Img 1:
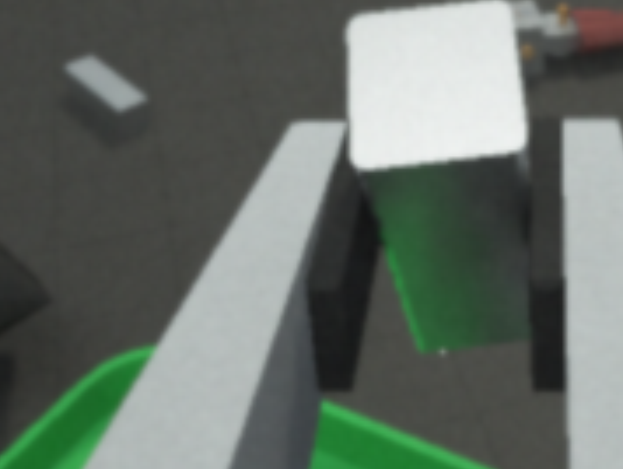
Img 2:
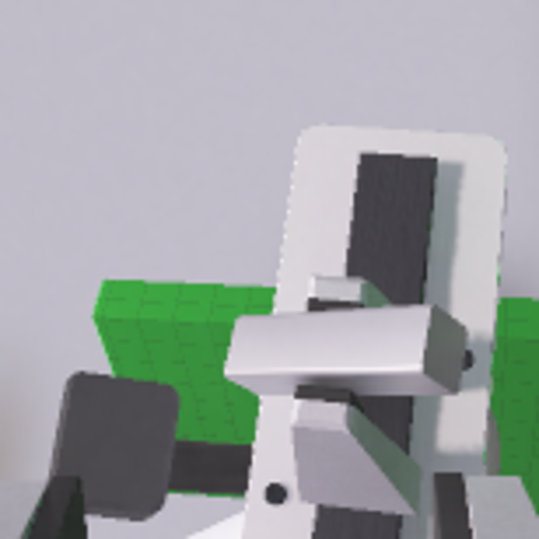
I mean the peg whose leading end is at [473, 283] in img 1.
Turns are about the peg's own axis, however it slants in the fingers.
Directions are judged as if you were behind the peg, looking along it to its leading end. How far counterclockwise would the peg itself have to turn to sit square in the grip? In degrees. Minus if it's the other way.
-7
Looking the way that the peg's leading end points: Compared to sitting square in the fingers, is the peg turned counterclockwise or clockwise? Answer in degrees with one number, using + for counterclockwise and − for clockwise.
7
